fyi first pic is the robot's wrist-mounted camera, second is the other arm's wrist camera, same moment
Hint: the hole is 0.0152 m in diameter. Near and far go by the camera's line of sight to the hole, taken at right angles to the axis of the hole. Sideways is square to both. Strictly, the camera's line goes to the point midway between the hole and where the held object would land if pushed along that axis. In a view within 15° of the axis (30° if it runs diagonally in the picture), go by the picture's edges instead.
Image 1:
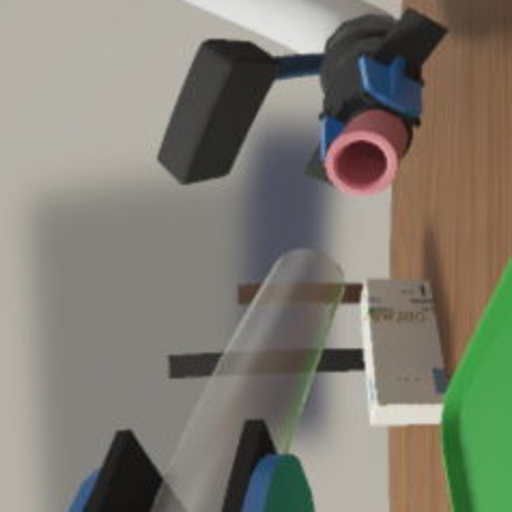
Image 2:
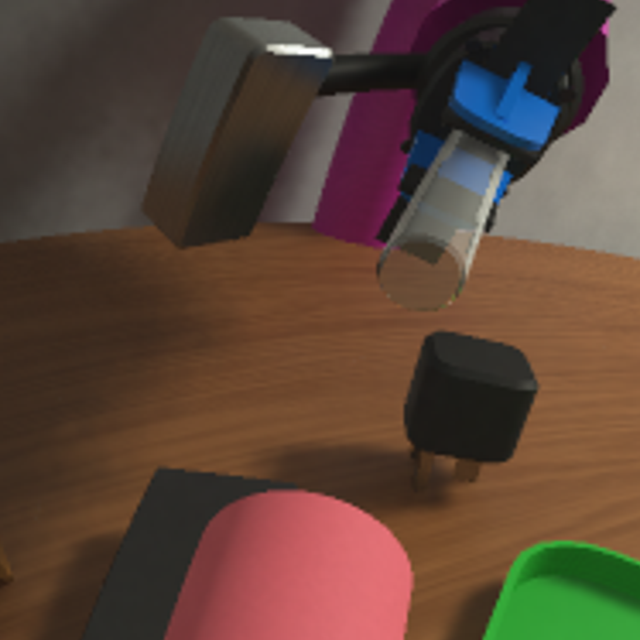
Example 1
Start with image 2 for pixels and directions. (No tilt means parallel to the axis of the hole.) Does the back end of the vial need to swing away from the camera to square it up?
Yes
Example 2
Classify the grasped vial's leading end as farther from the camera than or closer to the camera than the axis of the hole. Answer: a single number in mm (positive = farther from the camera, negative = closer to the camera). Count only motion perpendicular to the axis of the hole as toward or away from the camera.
0.2
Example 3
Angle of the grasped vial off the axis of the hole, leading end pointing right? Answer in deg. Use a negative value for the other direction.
-1
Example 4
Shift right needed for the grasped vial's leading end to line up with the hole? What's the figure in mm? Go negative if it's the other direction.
-2.2
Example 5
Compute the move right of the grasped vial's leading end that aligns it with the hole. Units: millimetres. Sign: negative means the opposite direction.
-2.2
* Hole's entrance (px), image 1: x=361, y=164
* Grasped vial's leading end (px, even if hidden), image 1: x=309, y=278
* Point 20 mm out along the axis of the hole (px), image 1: x=349, y=186
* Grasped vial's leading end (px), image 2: x=419, y=276
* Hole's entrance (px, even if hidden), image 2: x=304, y=570
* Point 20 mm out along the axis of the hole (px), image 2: x=343, y=443
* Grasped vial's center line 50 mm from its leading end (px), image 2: x=466, y=172
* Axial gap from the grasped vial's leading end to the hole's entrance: 65.8 mm
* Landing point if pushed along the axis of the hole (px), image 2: x=325, y=576
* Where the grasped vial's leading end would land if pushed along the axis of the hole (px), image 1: x=361, y=170
